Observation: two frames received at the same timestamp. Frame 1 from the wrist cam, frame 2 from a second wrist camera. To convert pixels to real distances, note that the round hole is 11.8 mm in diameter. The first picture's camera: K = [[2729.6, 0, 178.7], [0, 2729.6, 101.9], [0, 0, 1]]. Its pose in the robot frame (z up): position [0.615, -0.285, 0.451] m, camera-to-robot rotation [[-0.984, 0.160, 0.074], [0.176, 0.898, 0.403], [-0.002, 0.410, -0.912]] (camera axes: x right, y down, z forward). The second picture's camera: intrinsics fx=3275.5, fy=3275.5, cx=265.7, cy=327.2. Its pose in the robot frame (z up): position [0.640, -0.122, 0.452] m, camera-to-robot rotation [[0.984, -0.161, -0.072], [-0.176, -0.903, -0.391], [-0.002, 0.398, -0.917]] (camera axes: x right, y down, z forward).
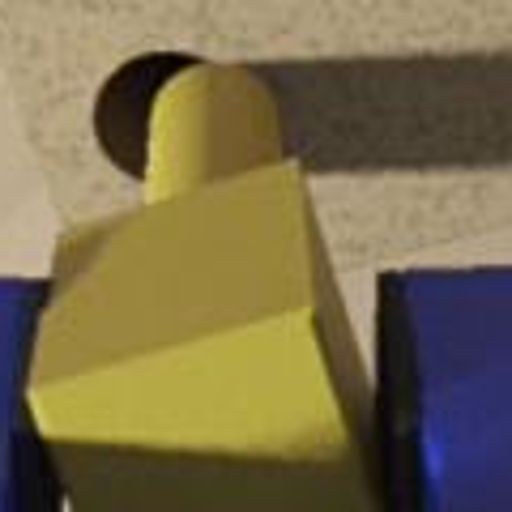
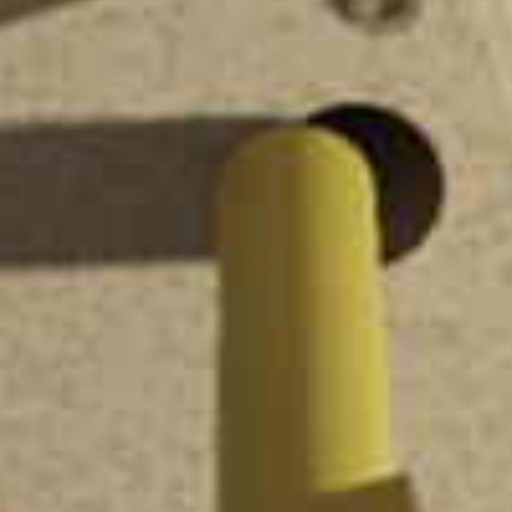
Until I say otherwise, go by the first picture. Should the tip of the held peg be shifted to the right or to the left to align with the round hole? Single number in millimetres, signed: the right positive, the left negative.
-3.8

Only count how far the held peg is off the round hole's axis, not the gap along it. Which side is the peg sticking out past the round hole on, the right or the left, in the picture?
right

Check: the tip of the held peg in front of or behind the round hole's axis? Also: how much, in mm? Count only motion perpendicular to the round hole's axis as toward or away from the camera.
0.0 mm

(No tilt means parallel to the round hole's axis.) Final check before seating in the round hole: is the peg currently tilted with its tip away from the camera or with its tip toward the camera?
It is tilted with its tip 10° away from the camera.

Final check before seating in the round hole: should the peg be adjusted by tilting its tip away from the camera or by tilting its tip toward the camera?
It should be adjusted by tilting its tip 10° toward the camera.

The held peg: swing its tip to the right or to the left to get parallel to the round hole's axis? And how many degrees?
left, 1°

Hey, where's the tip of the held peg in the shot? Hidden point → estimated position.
(215, 124)

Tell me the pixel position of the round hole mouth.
(166, 118)

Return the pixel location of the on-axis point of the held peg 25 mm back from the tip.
(215, 217)

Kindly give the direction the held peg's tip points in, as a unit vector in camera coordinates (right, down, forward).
[0.01, -0.25, 0.97]

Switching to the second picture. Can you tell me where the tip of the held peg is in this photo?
(295, 193)

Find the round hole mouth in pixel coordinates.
(354, 188)

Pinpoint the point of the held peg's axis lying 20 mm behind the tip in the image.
(300, 366)

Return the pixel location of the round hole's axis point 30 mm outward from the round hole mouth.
(366, 380)

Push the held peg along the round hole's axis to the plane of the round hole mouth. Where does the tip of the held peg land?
(295, 188)

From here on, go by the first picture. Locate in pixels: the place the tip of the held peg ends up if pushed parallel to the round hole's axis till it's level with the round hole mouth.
(215, 119)
